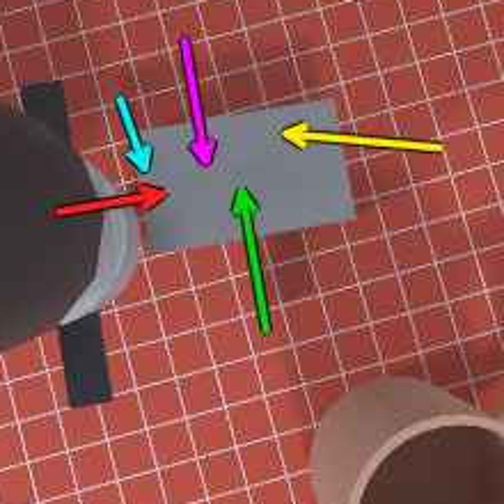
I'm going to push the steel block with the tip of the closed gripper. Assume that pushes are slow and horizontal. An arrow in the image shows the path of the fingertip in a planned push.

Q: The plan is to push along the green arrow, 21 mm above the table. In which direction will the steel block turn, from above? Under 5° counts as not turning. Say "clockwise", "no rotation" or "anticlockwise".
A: no rotation
